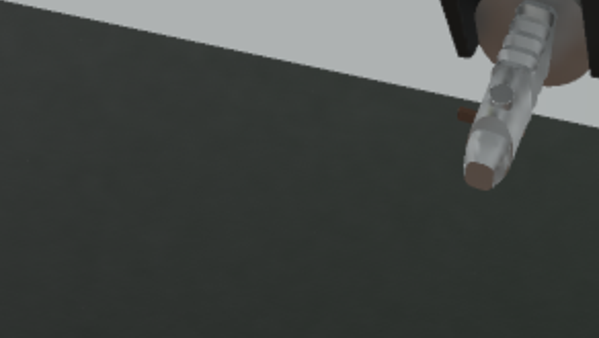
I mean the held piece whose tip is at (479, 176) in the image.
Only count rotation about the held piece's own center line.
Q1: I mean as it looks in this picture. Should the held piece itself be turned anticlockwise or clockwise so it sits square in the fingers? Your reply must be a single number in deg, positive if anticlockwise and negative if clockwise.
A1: 11
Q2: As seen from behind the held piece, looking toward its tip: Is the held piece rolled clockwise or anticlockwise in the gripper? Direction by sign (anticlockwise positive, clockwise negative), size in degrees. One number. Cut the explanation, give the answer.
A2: 11
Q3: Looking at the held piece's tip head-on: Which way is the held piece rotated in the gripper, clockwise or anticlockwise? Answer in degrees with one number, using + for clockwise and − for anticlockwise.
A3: 11
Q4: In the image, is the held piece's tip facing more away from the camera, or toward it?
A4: toward
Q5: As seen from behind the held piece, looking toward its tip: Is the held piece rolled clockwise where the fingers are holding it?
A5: no
